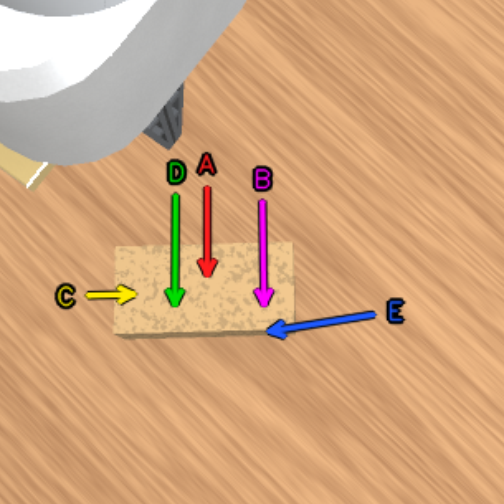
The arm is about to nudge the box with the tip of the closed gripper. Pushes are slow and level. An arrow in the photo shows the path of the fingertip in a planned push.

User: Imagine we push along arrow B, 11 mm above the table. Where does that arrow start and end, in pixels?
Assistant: From (262, 201) to (264, 303)

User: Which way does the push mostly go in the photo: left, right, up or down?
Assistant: down

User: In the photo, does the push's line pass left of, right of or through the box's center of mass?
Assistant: Right of it

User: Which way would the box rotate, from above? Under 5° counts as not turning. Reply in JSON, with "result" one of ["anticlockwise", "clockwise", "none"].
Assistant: {"result": "clockwise"}
